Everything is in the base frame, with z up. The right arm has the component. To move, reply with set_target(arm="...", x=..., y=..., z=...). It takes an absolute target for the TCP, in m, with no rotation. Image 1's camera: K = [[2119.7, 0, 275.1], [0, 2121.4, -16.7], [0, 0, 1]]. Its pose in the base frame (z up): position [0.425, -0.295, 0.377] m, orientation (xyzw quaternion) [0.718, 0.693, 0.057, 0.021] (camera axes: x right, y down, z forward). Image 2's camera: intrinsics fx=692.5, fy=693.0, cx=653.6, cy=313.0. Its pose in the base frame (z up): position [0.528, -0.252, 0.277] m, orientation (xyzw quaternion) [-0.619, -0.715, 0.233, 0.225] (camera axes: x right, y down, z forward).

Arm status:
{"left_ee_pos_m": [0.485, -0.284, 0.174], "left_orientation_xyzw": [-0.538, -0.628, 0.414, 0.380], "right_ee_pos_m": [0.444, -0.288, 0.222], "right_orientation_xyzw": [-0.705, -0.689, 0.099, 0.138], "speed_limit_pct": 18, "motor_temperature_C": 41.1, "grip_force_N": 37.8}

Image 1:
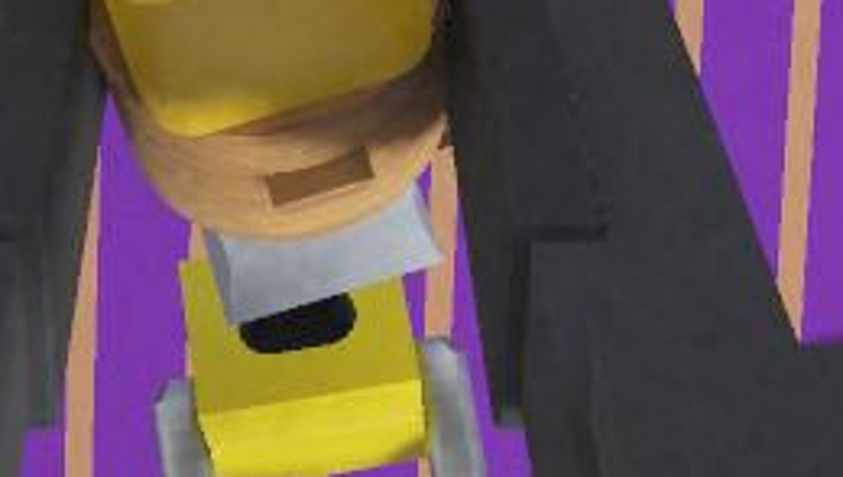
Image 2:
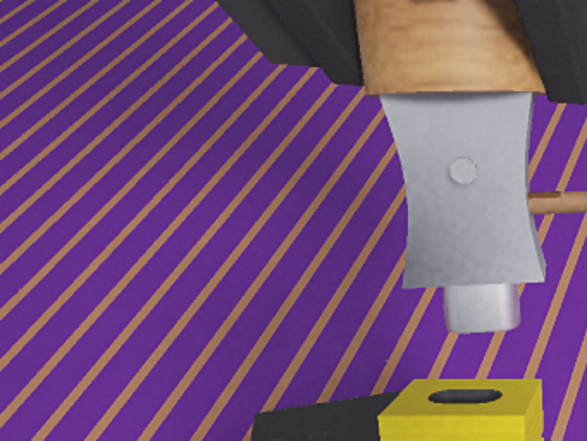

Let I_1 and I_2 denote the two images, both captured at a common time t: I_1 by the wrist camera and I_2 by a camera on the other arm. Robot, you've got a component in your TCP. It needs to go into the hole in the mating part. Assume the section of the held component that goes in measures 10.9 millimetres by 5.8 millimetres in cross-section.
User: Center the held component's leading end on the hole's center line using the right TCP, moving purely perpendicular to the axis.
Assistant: set_target(arm="right", x=0.445, y=-0.291, z=0.222)
